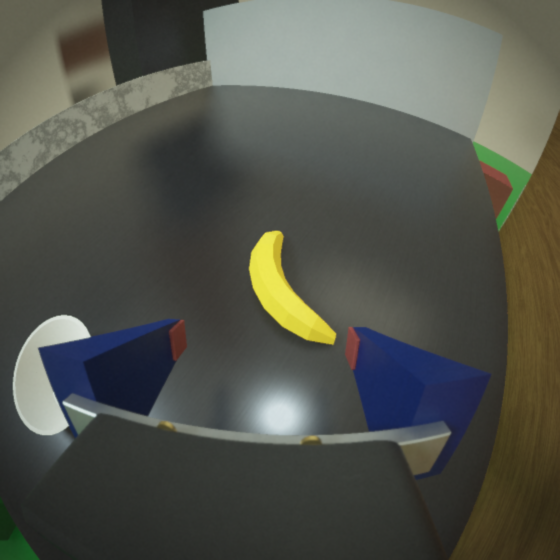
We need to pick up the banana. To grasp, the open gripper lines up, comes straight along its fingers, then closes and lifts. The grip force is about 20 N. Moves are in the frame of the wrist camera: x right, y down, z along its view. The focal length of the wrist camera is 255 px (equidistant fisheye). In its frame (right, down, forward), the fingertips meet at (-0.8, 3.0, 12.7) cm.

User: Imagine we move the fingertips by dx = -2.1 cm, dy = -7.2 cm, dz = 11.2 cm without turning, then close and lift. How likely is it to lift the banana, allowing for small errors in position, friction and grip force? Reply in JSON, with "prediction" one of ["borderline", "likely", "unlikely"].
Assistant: {"prediction": "borderline"}

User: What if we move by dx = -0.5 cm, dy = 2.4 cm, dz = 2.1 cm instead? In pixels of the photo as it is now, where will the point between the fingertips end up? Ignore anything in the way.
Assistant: (258, 368)

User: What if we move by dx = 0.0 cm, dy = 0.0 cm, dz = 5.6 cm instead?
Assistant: (269, 321)

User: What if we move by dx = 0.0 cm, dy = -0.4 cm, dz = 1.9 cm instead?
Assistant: (266, 325)

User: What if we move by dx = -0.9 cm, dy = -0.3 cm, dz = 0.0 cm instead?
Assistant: (247, 334)
